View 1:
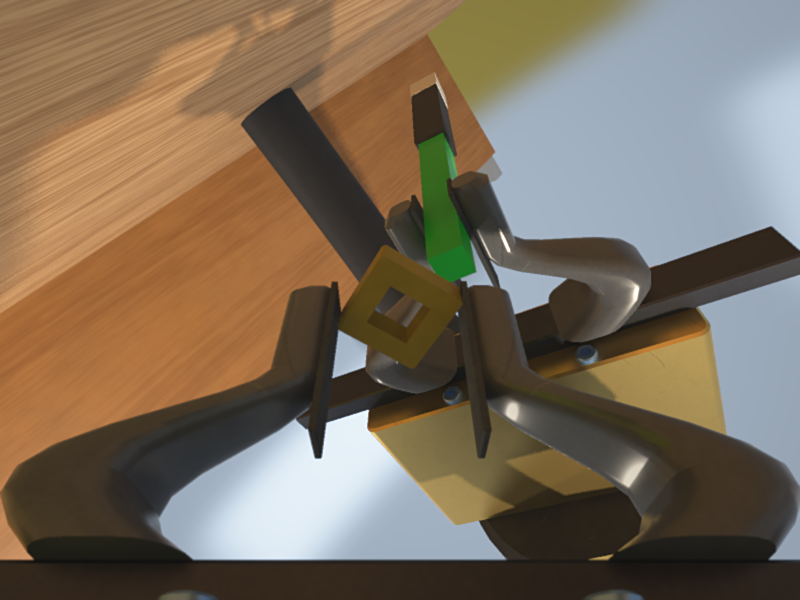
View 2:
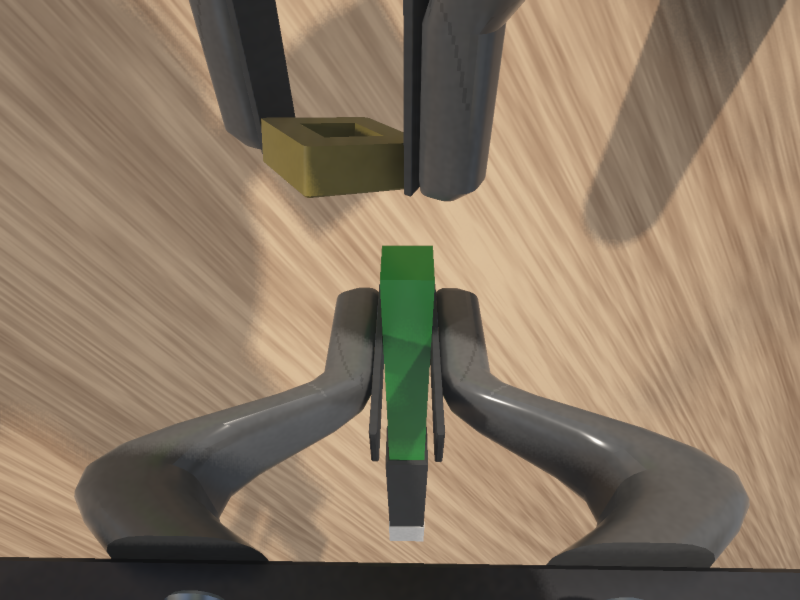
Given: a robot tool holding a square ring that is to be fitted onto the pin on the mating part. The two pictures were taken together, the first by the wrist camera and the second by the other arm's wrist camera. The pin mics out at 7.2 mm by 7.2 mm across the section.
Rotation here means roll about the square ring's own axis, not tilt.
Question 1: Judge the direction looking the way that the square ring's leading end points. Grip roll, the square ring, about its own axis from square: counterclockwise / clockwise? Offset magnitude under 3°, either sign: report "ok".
clockwise

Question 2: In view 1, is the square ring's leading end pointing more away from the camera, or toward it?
away
